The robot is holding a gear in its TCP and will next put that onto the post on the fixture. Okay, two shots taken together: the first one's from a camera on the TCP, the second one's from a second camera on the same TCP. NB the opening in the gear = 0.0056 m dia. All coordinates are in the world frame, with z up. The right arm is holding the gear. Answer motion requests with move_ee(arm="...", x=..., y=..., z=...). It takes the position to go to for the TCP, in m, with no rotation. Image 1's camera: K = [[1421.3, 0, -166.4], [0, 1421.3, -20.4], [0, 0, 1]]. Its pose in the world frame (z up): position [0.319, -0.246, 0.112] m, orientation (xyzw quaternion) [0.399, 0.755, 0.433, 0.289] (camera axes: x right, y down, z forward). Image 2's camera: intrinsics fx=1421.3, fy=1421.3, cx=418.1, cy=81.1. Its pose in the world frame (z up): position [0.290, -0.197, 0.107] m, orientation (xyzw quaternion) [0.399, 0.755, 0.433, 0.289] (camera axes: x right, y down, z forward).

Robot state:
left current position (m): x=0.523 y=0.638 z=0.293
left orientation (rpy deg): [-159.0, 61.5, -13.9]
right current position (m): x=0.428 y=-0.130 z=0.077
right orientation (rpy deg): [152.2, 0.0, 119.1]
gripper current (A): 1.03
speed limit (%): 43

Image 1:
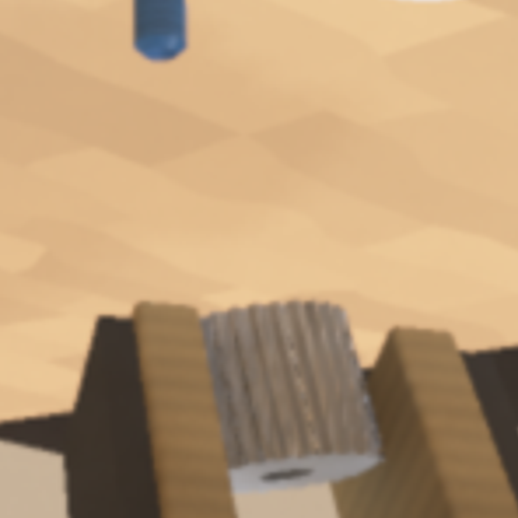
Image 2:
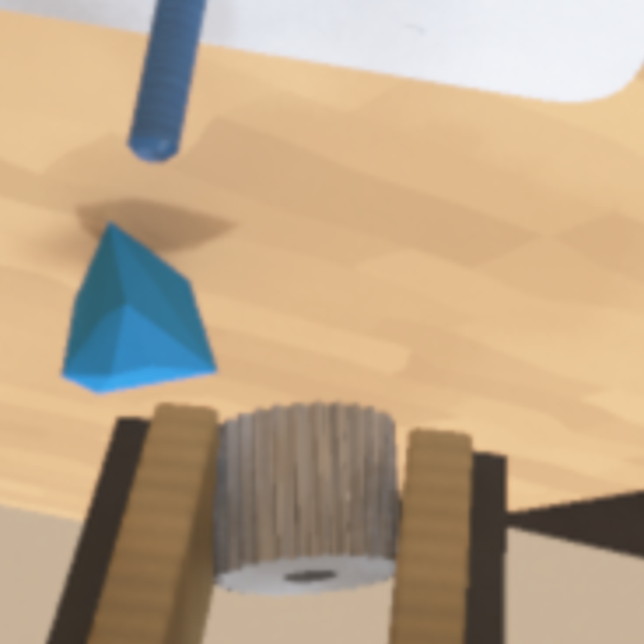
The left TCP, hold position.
move_ee(arm="left", x=0.523, y=0.638, z=0.293)
